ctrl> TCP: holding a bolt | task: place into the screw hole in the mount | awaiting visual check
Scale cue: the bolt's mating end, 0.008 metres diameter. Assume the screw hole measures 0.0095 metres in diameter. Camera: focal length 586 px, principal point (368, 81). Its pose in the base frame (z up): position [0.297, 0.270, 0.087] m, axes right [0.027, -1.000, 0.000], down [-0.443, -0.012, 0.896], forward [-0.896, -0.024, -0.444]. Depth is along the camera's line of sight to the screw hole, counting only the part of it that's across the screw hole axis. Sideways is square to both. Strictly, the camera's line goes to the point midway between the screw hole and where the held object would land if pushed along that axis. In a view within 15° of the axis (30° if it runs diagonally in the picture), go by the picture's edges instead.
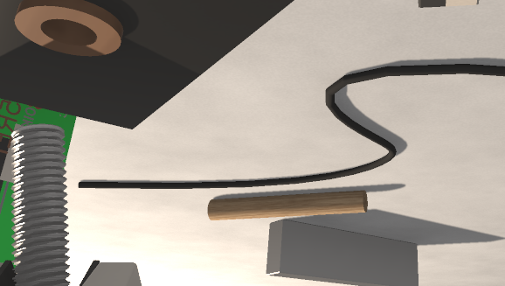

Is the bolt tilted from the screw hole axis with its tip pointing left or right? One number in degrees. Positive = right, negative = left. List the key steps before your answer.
Tip at (38, 131)
20 mm back along its center line: (41, 252)
If it were straight, that would be at (5, 254)
The difference has a component of 34.6 px right
At about 7.34 px/mm, that's 34.6 / 7.34 = 4.7 mm
Its tail end leans asin(4.7 / 20) = 14° that way, so its tip points left
So: -14

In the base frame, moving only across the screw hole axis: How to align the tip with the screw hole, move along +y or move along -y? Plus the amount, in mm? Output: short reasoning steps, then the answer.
Move right ≈ 0.7 mm, along [-0.49, -0.87, 0.00]
Move to the far side ≈ 0.4 mm, along [-0.87, 0.49, 0.00]
y: 0.7 × -0.87 + 0.4 × 0.49 = -0.4 mm
So: -y, 0.4 mm

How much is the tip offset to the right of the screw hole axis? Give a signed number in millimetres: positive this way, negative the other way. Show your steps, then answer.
Tip at (38, 131), screw hole at (69, 32)
Gap along the axis ≈ 19.7 mm
Pushed straight in, it lands at (65, 30)
Its miss has a component of 4.5 px left
Scale that way ≈ 6.15 px/mm
Offset = 4.5 / 6.15 = 0.7 mm
So: -0.7

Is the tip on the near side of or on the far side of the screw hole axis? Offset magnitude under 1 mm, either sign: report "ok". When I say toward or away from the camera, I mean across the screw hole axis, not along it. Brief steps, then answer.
Tip at (38, 131), screw hole at (69, 32)
Gap along the axis ≈ 19.7 mm
Pushed straight in, it lands at (65, 30)
Its miss has a component of 1.1 px to the near side
Scale that way ≈ 2.52 px/mm
Offset = 1.1 / 2.52 = 0.4 mm
So: ok

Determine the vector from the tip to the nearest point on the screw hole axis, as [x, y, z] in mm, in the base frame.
[-0.7, -0.4, 0.0]

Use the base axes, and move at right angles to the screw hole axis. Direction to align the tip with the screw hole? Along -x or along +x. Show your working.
Move right ≈ 0.7 mm, along [-0.49, -0.87, 0.00]
Move to the far side ≈ 0.4 mm, along [-0.87, 0.49, 0.00]
x: 0.7 × -0.49 + 0.4 × -0.87 = -0.7 mm
So: -x

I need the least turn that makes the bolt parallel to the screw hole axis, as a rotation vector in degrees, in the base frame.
[-13, 5, 0]

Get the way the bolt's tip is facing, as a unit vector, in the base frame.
[0.09, 0.22, -0.97]

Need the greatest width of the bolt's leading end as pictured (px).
52 px

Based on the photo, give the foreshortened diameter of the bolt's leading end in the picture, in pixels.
15 px

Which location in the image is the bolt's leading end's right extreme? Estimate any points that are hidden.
(63, 130)

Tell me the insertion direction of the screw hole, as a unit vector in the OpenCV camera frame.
[0.00, -0.90, 0.44]
